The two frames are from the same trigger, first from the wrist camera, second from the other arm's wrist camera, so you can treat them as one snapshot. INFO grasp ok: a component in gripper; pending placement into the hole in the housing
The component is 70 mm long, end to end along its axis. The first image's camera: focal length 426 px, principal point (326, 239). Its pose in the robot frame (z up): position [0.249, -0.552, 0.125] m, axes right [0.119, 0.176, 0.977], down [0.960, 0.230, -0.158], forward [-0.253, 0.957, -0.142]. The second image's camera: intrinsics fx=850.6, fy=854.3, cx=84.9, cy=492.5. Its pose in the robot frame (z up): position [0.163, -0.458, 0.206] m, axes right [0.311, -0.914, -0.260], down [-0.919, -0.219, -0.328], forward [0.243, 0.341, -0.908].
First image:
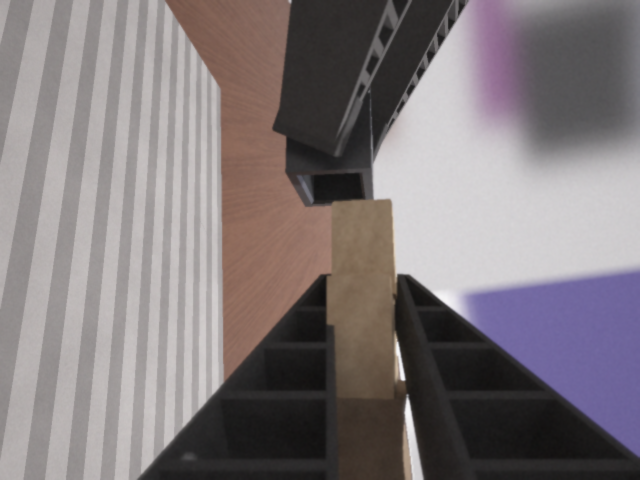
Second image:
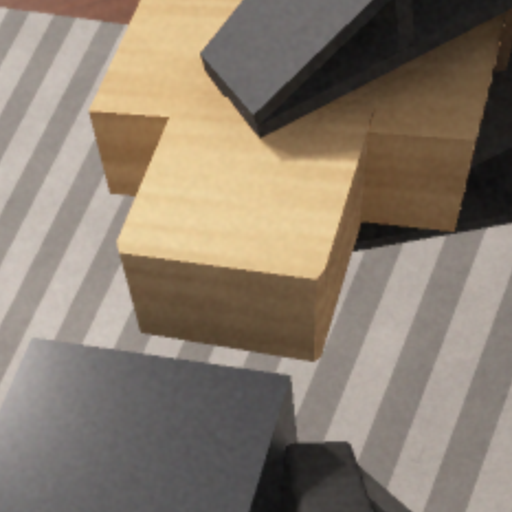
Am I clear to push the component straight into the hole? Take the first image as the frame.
No. Twist the component 2.9° clockwise, as seen from its tail end. Move the component 9.1 mm to the left and 5.4 mm away from the viewer. Then guide it straight in.
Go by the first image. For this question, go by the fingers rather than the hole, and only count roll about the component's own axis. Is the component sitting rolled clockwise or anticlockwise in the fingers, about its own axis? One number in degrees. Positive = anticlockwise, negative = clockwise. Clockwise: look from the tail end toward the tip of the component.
10.3
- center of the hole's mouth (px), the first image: (334, 189)
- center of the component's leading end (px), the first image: (365, 212)
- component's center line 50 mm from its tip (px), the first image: (369, 396)
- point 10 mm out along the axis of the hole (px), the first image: (334, 221)
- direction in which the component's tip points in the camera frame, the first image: [0.00, -0.97, 0.23]
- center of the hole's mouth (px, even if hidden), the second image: (172, 410)
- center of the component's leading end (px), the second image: (219, 309)
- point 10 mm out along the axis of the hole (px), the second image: (195, 345)
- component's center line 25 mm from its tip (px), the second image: (275, 151)
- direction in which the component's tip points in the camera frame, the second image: [-0.34, 0.87, -0.35]
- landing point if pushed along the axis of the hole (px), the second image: (196, 372)
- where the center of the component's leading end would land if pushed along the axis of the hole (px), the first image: (364, 182)
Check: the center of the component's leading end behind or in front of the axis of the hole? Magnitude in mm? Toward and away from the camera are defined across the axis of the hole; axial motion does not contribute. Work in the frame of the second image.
in front, 10.5 mm
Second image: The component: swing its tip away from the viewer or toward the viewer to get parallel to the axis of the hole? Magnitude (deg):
0.0°
